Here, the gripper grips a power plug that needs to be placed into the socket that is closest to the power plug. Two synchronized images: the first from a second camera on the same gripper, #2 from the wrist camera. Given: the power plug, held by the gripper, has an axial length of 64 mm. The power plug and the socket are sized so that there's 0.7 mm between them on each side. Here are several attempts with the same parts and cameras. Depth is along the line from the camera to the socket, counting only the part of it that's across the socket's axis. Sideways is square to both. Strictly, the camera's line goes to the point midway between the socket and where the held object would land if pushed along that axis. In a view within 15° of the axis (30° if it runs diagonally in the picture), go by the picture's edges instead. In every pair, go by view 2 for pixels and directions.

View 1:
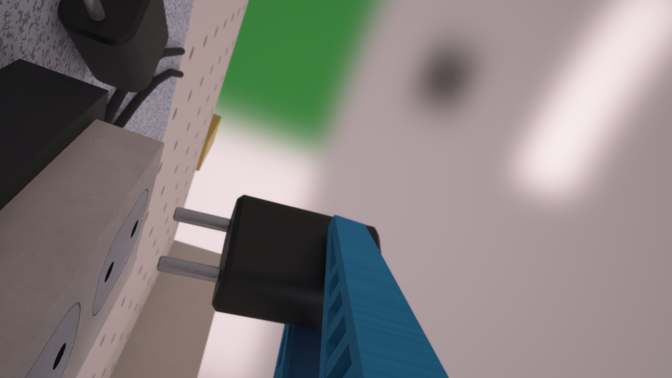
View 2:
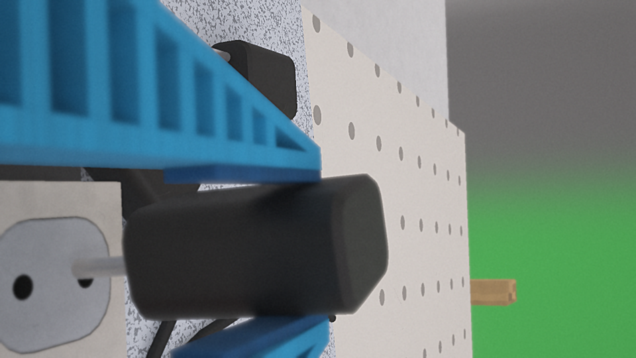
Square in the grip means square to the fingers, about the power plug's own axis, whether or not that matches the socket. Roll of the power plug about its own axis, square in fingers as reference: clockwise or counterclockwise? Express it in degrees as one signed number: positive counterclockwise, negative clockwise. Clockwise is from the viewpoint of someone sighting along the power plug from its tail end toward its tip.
9.9

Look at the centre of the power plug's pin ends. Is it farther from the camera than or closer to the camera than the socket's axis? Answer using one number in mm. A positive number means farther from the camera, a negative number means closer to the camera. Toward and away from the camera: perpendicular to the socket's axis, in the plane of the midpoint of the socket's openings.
4

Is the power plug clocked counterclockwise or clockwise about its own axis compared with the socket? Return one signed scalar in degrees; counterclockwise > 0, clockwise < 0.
10.0
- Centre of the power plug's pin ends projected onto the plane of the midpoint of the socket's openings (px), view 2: (69, 257)
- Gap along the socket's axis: 10 mm

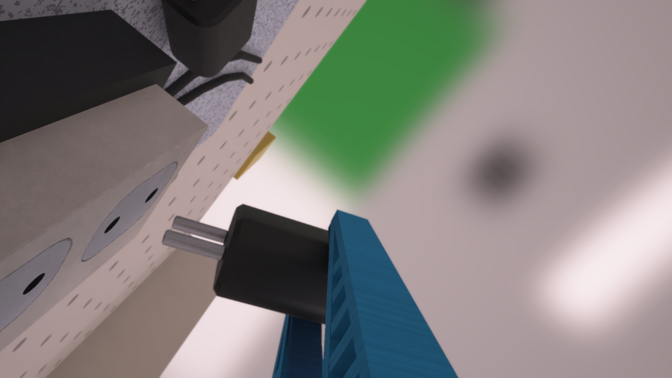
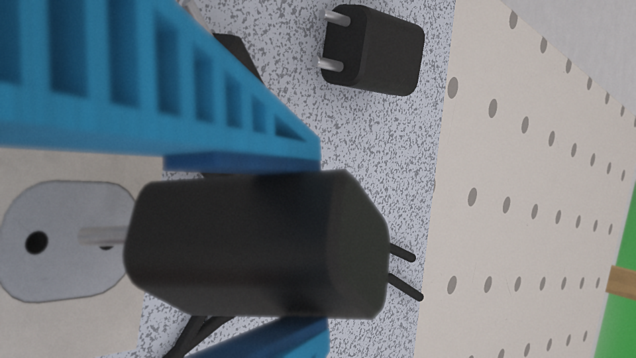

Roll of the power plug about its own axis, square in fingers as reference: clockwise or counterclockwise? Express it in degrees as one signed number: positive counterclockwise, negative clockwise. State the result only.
-25.4

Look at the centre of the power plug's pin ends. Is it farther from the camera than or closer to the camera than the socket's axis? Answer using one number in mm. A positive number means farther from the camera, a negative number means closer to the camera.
2

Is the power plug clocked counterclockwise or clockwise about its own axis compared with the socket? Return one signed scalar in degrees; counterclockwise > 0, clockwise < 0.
-25.4
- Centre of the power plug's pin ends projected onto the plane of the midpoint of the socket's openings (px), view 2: (83, 240)
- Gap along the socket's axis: 11 mm

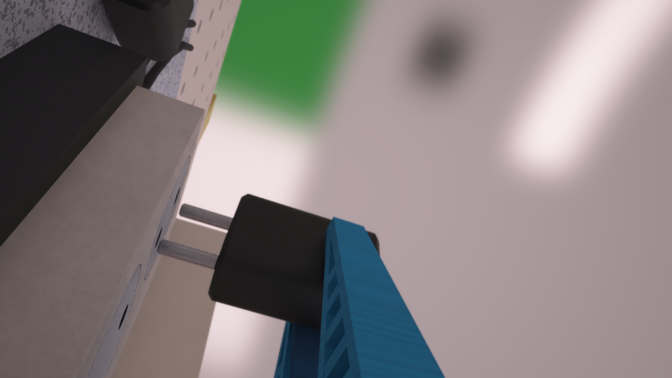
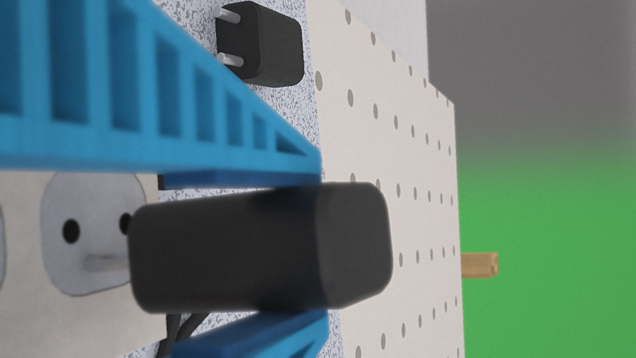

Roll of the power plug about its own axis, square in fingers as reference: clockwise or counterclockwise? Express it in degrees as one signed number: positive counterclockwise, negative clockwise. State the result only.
0.1

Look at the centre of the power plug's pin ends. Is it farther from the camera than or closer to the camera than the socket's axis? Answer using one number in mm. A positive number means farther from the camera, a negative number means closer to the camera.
6

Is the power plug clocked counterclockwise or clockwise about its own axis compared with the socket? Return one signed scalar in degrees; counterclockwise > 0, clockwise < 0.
-2.1
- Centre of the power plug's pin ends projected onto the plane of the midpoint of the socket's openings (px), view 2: (115, 259)
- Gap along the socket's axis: 1 mm

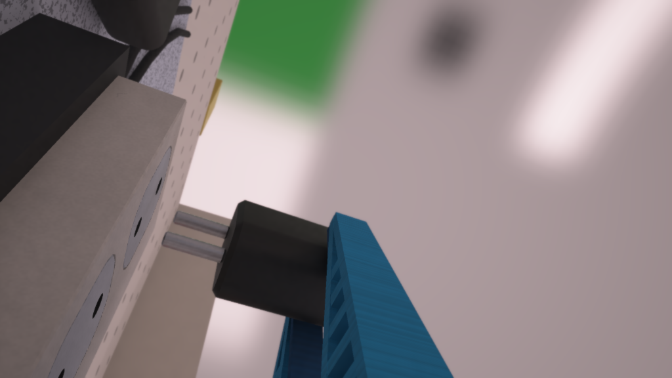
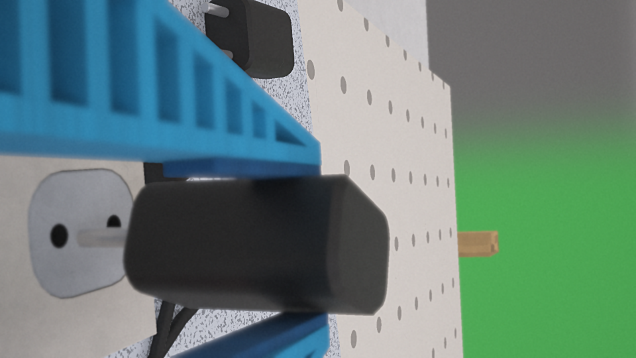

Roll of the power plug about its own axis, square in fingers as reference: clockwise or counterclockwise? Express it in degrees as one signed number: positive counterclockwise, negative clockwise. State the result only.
-18.9

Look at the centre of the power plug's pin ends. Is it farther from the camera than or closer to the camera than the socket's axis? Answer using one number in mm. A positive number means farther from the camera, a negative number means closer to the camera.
-1

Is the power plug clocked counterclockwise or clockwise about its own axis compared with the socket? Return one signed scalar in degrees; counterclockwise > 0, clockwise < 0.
-22.8
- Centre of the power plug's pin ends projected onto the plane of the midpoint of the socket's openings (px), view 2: (84, 248)
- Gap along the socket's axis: 7 mm

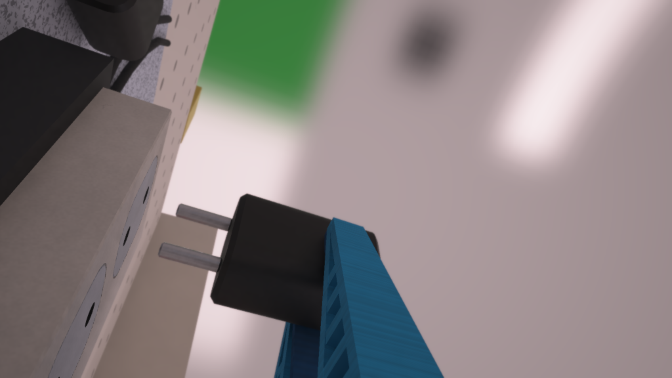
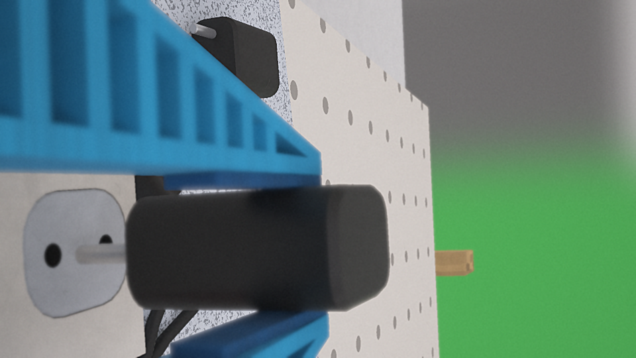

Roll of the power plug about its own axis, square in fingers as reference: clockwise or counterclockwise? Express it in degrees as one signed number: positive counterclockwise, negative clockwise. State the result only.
0.0

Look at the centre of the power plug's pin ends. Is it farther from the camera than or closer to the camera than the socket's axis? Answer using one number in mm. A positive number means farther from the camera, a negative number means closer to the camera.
-2

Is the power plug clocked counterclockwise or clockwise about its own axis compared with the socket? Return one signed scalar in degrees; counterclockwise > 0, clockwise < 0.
-2.4
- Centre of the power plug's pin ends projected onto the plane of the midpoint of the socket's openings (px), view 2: (75, 251)
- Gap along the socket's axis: 10 mm
